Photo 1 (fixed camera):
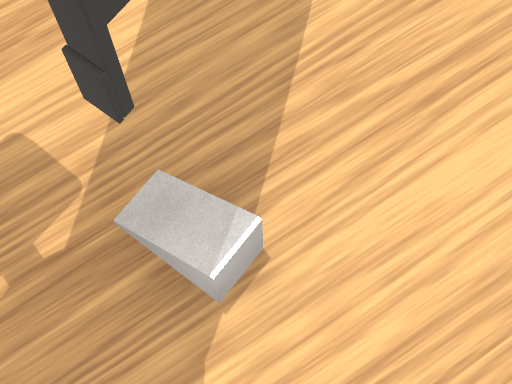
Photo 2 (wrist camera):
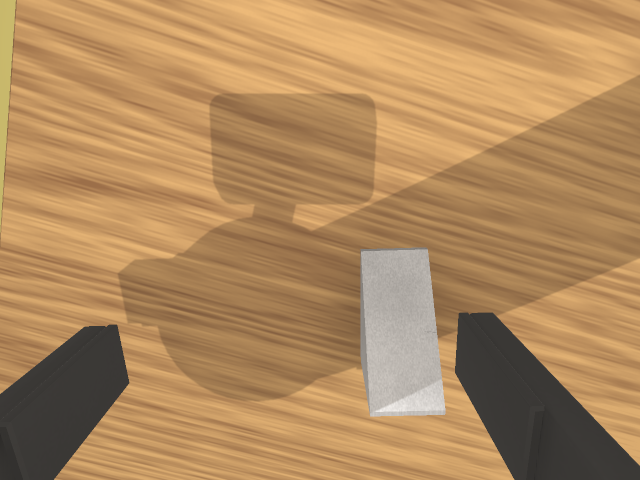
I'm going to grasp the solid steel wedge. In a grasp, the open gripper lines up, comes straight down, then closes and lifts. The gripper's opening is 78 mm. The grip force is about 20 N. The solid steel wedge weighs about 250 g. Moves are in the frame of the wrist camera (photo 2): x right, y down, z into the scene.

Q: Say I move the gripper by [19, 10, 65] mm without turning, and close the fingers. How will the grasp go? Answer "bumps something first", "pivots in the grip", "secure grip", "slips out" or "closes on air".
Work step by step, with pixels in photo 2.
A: Open fingertips: [252, 328] and [443, 322]
Their height above the table: 16 mm
Way in: clear.
The fingers overlap it by 9 mm from their tips.
Width at the pads: 29 mm
Once gripped, the pads press on it about 5° from head-on.
Weight: about 250 g
Center of mass: [396, 336], 7 mm horizontally from the middle of where it's gripped
The pads can hold that.
Answer: secure grip

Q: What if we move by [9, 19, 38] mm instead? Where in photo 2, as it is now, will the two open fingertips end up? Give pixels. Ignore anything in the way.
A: [209, 376] and [440, 369]

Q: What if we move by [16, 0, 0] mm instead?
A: [192, 353] and [525, 342]

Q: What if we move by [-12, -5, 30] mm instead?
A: [135, 309] and [382, 301]

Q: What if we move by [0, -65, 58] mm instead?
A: [202, 142] and [401, 134]
